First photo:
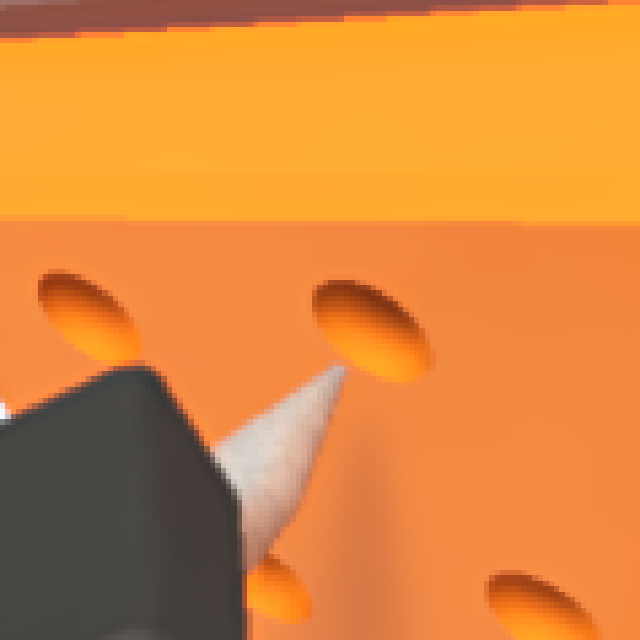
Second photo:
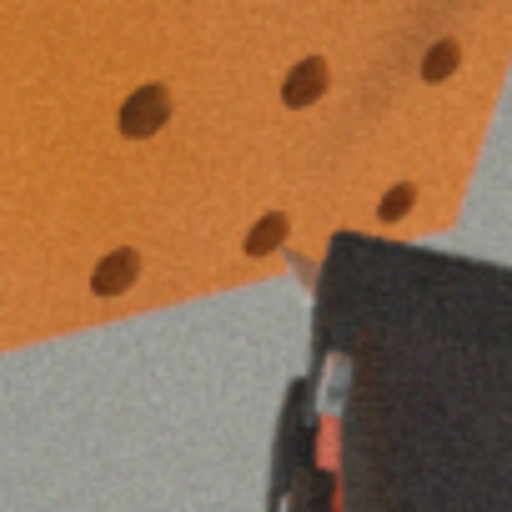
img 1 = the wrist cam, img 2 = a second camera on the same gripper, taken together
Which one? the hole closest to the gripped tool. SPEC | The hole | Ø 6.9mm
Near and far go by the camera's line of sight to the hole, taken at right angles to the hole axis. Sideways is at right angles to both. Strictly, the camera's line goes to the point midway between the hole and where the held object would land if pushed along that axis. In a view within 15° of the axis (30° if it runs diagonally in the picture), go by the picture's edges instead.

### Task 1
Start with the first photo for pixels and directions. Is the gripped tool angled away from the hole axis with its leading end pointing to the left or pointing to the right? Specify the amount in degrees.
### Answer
0°
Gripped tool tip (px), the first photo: (341, 369)
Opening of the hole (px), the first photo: (371, 331)
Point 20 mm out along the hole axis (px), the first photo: (143, 624)
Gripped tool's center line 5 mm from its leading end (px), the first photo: (285, 441)
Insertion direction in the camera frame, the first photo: [0.60, -0.72, 0.34]
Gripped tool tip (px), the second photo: (281, 248)
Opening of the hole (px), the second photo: (267, 234)
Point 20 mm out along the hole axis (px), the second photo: (374, 339)
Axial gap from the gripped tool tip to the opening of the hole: 3 mm
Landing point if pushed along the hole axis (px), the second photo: (267, 234)
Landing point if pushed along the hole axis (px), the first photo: (371, 330)
